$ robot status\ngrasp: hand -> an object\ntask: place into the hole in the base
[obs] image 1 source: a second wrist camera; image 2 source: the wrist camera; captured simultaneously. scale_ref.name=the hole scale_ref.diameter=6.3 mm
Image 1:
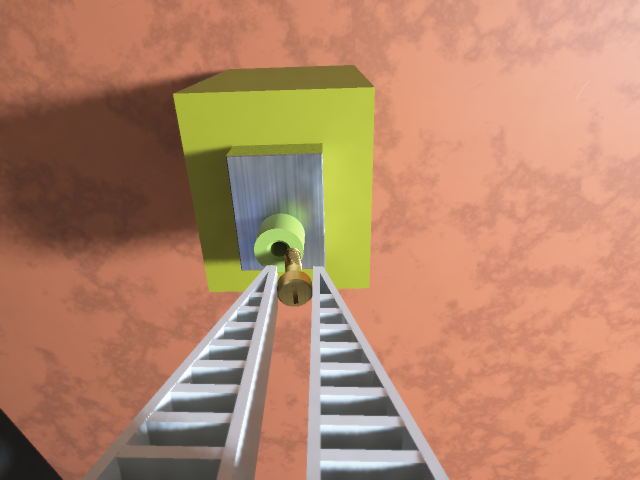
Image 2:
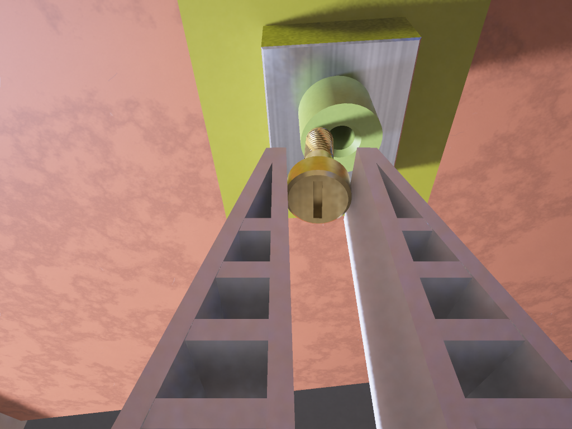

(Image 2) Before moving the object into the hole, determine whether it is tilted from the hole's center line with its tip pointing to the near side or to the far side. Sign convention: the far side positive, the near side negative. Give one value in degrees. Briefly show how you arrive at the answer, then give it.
If it were straight, the object would be seen about 33° from end-on
It's seen about 27° from end-on
Its rear end leans 33 - 27 = 6° to the near side, so its tip points to the far side
Final answer: 6

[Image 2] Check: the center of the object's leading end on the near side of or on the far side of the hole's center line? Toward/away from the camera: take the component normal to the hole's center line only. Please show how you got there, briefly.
Image 2: tip at (319, 139), hole at (341, 141)
Image 1: tip at (292, 254), hole at (278, 250)
Let g be the gap along the axis, d the offset away from image 2's camera, and s the offset to the right in image 2
s ≈ -4.6 mm
In image 2 it looks -1.6 mm out along the axis: 0.56 g + 0.83 d + 0.04 s = -1.6
In image 1 it looks 0.2 mm out along the axis: 0.49 g - 0.79 d + 0.37 s = 0.2
Solving: g = 0.5 mm, d = -2.1 mm
Final answer: Near side

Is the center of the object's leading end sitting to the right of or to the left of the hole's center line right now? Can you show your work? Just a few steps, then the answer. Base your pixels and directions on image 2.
Tip at (319, 139), hole at (341, 141)
Gap along the axis ≈ 0.5 mm
Pushed straight in, it lands at (319, 137)
Its miss has a component of 21.1 px left
Scale that way ≈ 4.61 px/mm
Offset = 21.1 / 4.61 = 4.6 mm
Final answer: Left
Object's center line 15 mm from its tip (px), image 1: (294, 279)
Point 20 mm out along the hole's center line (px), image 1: (273, 280)
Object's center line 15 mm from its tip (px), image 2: (318, 176)
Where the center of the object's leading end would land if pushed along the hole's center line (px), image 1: (292, 253)

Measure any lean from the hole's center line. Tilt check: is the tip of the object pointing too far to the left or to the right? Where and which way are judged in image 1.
left

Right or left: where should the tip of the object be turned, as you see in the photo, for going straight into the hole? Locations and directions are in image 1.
right
